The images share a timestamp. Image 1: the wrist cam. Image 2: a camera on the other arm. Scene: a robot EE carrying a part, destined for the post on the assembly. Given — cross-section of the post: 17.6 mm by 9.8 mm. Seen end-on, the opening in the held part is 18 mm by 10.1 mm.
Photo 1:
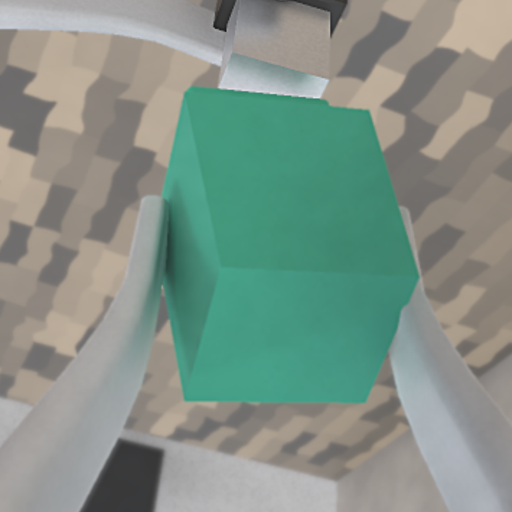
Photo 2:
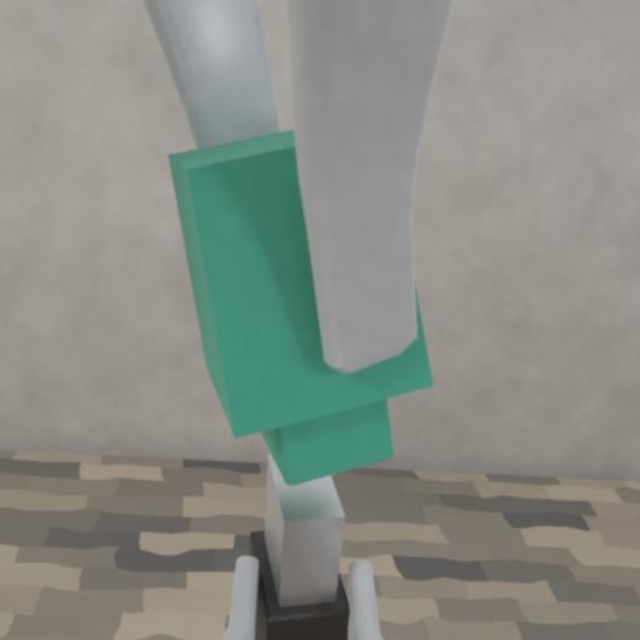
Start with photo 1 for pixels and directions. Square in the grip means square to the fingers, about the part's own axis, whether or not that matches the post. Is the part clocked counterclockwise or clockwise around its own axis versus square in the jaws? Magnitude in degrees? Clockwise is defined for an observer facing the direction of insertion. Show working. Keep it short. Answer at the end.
Across its leading end, its midline runs from (178, 125) to (317, 137)
Square in the fingers, that would run from (176, 136) to (320, 127)
So it's rolled about 11° clockwise
Answer: 11° clockwise

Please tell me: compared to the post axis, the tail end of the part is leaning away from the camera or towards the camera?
Towards

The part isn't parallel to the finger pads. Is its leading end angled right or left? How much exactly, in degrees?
10° left

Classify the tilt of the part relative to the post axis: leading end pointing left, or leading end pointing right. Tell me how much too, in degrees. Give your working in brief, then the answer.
Leading end at (249, 131)
30 mm back along its center line: (280, 262)
If it were straight, that would be at (232, 284)
The difference has a component of 45.6 px right
At about 7.16 px/mm, that's 45.6 / 7.16 = 6.4 mm
Its tail end leans asin(6.4 / 30) = 12° that way, so its leading end points left
Answer: 12° left

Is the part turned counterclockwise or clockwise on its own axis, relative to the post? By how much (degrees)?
4° counterclockwise
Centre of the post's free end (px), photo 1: (272, 85)
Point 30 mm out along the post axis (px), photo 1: (260, 221)
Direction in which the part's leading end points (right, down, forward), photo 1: [-0.16, -0.53, 0.83]
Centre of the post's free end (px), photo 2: (304, 484)
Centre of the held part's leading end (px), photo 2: (320, 438)
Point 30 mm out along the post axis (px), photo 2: (316, 319)
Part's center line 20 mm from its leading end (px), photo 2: (298, 315)
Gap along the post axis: 11.2 mm
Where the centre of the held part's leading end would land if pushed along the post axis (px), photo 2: (315, 494)
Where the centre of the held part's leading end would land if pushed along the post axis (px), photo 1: (254, 86)
